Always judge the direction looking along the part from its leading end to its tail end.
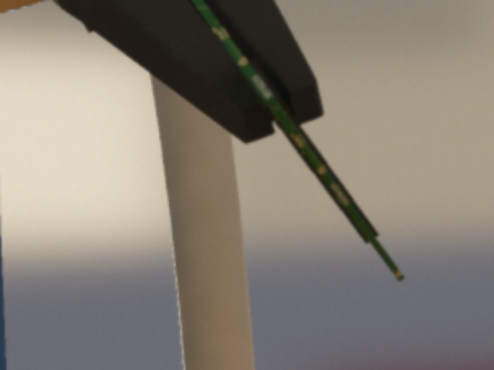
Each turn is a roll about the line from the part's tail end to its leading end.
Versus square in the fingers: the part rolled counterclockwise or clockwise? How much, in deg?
19° counterclockwise
